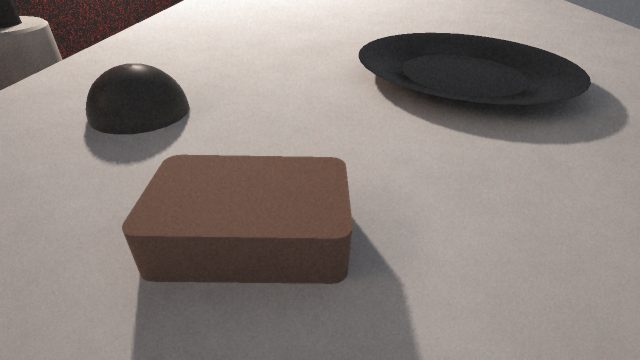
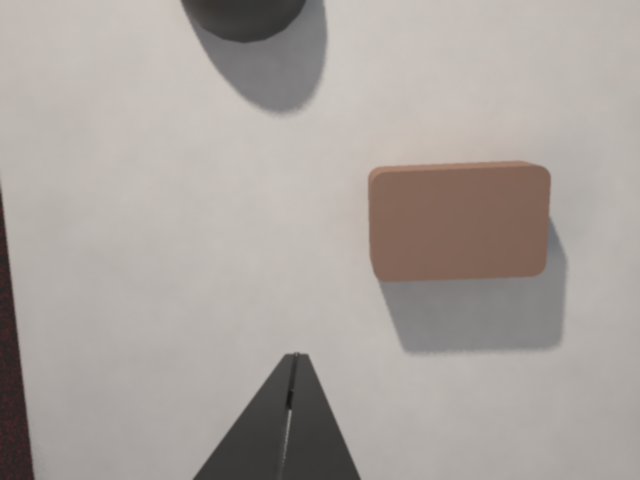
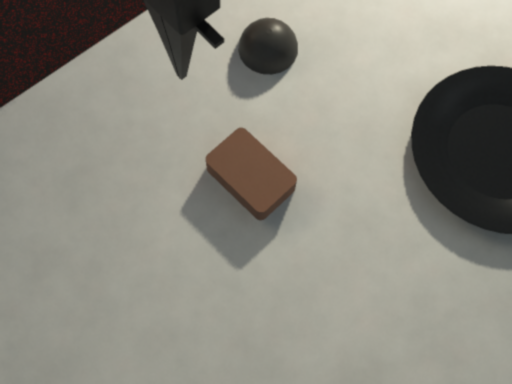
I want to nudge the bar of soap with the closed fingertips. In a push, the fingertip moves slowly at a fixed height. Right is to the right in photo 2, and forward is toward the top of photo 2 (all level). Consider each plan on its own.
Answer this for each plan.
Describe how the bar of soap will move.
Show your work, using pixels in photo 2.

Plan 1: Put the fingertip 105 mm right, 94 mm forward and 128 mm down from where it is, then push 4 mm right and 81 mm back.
Center of mass: (454, 220)
Path: (523, 71) to (516, 230)
Looking along the push, its line passes 34 mm left of the center of mass.
Pushing on the left turns it clockwise.
Answer: It slides, and turns clockwise by about 35° (seen from above).

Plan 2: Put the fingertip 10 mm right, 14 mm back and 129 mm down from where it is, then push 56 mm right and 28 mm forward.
Center of mass: (454, 220)
Path: (329, 277) to (434, 227)
The line of the push goes through the center of mass.
That leaves almost no lever to turn it.
Answer: It slides along with almost no turn.

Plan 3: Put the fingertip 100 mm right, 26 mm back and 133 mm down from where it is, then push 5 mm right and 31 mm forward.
Center of mass: (454, 220)
Path: (491, 295) to (505, 240)
Looking along the push, its line passes 32 mm right of the center of mass.
Pushing on the right turns it counterclockwise.
Answer: It slides, and turns counterclockwise by about 15° (seen from above).

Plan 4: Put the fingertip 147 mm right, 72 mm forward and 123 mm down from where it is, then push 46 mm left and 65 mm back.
Center of mass: (454, 220)
Path: (606, 116) to (501, 244)
Looking along the push, its line passes 28 mm left of the center of mass.
Pushing on the left turns it clockwise.
Answer: It slides, and turns clockwise by about 20° (seen from above).

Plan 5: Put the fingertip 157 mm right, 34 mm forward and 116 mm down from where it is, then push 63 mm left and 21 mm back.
Center of mass: (454, 220)
Path: (625, 195) to (495, 235)
Looking along the push, its line passes 12 mm left of the center of mass.
Pushing on the left turns it clockwise.
Answer: It slides, and turns clockwise by about 10° (seen from above).

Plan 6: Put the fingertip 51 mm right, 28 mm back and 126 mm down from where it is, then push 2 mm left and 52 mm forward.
Center of mass: (454, 220)
Path: (404, 303) to (404, 211)
Looking along the push, its line passes 26 mm left of the center of mass.
Pushing on the left turns it clockwise.
Answer: It slides, and turns clockwise by about 30° (seen from above).
